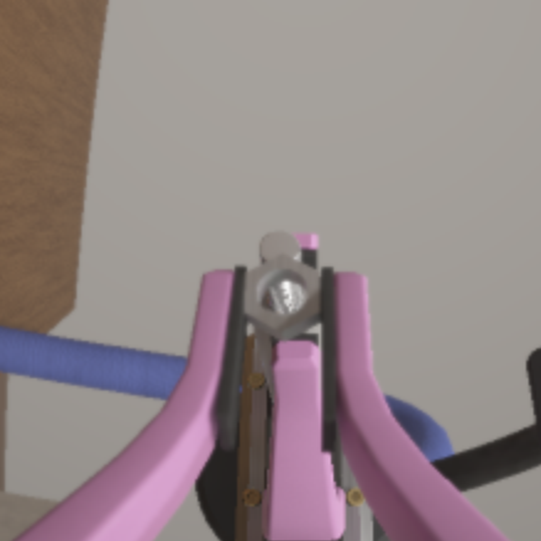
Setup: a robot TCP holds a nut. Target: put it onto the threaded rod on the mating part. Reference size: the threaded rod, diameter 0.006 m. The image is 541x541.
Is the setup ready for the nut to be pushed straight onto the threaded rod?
Not yet. Swing the nut's rear end 3° to the right, pivoting on its leading end. Move the nut 8.8 mm further from the camera. Then push it straight on.
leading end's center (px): x=285, y=304
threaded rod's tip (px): x=279, y=248
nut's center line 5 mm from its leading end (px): x=282, y=292
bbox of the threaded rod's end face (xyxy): [259, 230, 300, 266]
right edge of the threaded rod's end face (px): x=300, y=246
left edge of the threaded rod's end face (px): x=259, y=250
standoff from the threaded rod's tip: 0.6 mm
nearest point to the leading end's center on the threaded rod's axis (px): x=279, y=246
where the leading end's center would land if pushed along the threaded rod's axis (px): x=285, y=305
